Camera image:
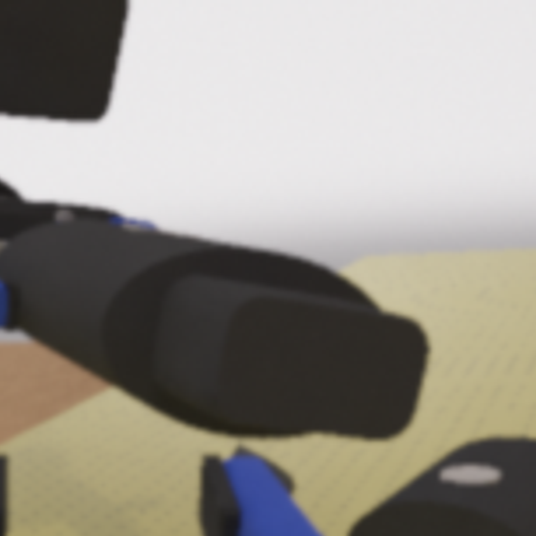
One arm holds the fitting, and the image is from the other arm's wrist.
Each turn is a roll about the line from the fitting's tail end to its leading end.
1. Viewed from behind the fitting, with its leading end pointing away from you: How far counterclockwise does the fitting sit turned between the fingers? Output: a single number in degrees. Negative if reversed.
+6.0
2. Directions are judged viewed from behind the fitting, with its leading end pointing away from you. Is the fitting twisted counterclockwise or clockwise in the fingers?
counterclockwise
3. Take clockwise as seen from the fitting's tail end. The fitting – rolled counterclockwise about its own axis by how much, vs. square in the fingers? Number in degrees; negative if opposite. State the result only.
+6.0
